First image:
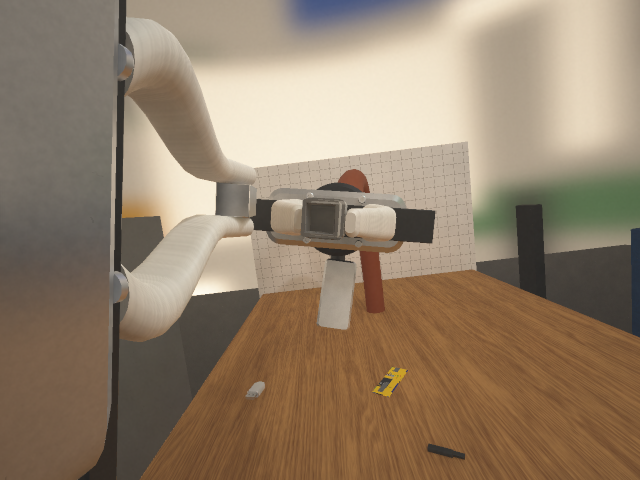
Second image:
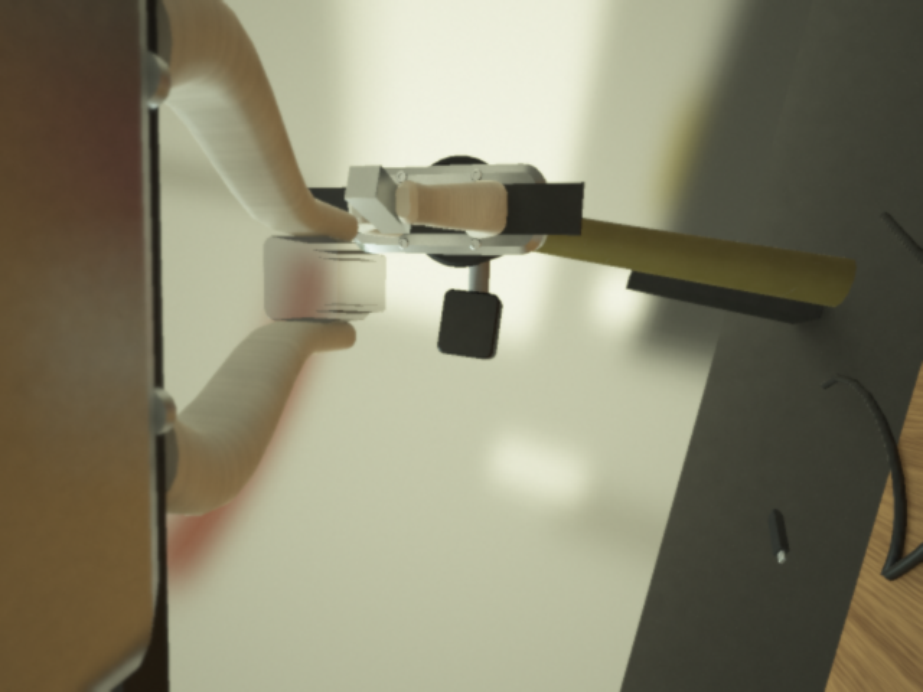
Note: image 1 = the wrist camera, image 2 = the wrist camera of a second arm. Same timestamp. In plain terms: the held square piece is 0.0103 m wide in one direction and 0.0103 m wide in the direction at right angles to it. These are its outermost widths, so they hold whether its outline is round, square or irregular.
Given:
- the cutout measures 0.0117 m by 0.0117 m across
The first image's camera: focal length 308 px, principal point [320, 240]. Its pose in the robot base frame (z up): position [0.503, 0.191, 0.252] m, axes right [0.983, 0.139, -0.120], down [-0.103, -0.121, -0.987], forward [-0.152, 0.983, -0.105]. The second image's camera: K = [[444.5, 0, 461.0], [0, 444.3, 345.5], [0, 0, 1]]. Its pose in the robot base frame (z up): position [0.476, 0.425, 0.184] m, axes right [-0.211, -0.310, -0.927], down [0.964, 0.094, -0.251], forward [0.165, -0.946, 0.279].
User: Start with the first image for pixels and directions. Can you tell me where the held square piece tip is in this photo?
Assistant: [243, 201]
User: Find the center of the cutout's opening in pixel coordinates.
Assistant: [319, 218]
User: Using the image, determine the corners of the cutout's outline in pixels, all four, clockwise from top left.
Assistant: [306, 203], [335, 205], [333, 234], [305, 231]
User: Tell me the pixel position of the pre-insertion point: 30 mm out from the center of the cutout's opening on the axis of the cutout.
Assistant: [306, 218]
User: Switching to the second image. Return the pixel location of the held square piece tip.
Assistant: [362, 181]
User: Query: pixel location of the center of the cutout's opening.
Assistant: [360, 283]
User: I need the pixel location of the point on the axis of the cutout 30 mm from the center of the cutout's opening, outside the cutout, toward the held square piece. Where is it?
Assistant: [402, 285]
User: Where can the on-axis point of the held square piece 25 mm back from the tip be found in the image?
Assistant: [396, 218]
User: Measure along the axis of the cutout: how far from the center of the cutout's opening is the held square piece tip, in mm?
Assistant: 9.9 mm
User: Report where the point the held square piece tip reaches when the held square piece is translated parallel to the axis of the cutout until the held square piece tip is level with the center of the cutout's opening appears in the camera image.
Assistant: [344, 172]
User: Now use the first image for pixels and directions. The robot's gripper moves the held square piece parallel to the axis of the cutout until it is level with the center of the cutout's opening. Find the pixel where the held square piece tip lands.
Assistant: [252, 202]
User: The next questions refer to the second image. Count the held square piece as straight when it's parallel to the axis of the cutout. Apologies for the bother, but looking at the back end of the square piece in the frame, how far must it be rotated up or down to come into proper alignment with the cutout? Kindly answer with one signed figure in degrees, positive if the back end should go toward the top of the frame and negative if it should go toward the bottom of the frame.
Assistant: +15°
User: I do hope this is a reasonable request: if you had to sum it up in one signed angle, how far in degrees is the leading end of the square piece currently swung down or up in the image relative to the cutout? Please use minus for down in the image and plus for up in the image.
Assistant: +15°
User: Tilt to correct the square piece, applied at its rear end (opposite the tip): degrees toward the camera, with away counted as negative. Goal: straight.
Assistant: -5°
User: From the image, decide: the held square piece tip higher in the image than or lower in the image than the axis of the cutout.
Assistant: higher
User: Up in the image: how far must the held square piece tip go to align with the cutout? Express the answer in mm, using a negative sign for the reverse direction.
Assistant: -27.2
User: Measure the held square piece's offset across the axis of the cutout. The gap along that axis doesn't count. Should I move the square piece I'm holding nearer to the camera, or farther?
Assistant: I should move it nearer.
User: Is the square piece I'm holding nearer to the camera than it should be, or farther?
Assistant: It's farther than it should be.
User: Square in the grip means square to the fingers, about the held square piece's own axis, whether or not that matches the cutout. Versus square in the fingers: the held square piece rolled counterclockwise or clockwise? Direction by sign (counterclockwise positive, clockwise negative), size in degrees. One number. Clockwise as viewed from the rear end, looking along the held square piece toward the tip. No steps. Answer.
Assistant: 0
